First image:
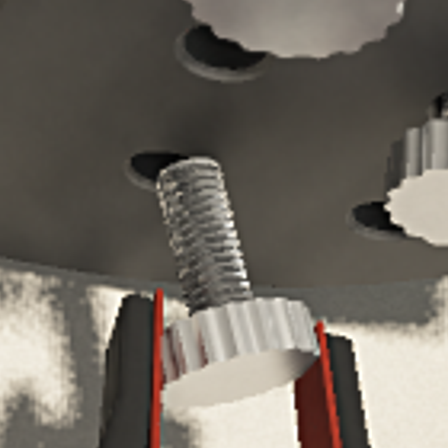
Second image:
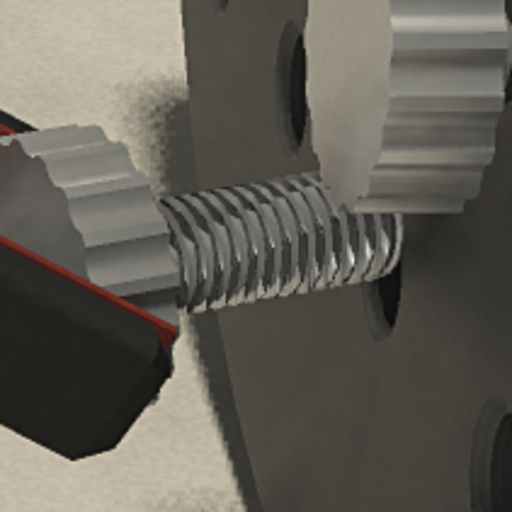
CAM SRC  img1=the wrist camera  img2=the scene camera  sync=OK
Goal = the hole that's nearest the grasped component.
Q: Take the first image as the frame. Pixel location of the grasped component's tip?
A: (187, 171)

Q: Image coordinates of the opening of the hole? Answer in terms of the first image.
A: (166, 173)

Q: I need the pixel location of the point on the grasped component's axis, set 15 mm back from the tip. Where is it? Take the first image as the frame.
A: (216, 288)

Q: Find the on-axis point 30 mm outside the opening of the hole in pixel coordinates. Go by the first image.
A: (129, 410)

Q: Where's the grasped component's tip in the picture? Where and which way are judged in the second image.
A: (372, 220)

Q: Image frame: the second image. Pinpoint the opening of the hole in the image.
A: (380, 263)

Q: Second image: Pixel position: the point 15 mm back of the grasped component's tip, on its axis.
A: (173, 256)

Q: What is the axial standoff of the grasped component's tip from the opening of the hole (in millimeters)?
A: 1.4 mm

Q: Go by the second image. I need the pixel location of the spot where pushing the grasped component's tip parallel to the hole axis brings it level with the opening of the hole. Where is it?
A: (394, 220)

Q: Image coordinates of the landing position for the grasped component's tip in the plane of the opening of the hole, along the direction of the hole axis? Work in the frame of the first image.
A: (188, 161)

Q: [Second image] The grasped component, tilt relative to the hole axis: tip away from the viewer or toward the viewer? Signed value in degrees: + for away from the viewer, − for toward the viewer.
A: 18

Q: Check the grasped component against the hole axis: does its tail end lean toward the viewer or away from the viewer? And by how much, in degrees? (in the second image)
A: Toward, 18°

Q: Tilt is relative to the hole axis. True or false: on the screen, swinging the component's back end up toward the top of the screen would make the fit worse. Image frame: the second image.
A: False

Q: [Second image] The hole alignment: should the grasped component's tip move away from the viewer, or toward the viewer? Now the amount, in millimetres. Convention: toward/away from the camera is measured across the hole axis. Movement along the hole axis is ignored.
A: Away, 3.6 mm

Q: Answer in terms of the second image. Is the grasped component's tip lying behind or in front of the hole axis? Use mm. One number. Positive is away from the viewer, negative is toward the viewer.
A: -3.6

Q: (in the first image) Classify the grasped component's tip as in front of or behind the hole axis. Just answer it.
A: In front

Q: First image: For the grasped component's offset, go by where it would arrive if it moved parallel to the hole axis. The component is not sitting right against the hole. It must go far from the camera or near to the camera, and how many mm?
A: Far from the camera, by 3.9 mm.
